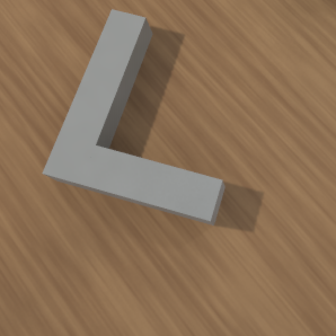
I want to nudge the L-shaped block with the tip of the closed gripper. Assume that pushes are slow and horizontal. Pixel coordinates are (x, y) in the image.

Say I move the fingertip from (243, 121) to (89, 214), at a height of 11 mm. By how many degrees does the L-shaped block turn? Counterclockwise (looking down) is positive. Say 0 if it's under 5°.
-48
